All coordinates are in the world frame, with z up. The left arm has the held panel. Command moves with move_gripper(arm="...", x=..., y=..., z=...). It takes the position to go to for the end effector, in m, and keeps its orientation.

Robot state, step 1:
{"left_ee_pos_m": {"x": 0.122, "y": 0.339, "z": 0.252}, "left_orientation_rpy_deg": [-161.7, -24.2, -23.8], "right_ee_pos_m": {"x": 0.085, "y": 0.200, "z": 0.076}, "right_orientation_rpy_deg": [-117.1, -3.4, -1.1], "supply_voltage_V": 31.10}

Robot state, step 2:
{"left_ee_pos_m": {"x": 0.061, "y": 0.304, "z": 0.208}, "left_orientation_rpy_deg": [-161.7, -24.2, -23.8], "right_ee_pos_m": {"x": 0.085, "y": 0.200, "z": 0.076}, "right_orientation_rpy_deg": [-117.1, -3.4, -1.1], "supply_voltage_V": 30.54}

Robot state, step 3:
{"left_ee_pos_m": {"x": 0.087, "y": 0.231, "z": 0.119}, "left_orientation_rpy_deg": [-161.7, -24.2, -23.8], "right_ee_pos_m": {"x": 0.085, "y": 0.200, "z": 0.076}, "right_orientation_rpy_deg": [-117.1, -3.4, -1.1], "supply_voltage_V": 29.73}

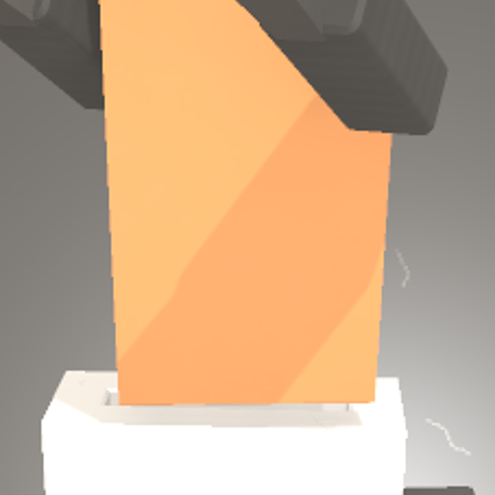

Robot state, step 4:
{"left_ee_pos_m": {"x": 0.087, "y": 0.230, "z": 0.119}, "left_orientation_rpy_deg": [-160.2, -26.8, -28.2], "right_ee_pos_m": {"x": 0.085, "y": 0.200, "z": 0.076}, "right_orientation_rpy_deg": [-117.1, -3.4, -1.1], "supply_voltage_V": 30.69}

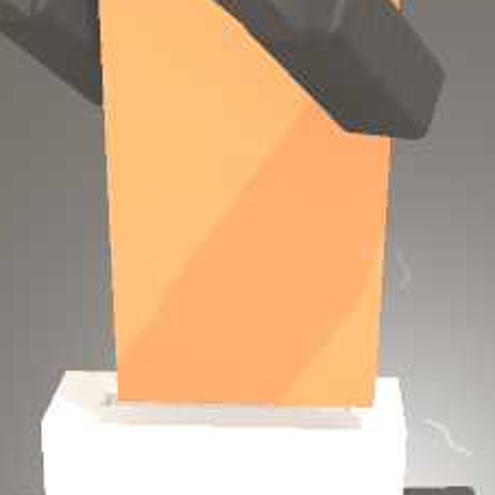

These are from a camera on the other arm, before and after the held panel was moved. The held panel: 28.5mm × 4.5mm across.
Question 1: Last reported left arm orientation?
[-160.2, -26.8, -28.2]
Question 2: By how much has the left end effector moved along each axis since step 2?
{"x": 0.026, "y": -0.074, "z": -0.089}
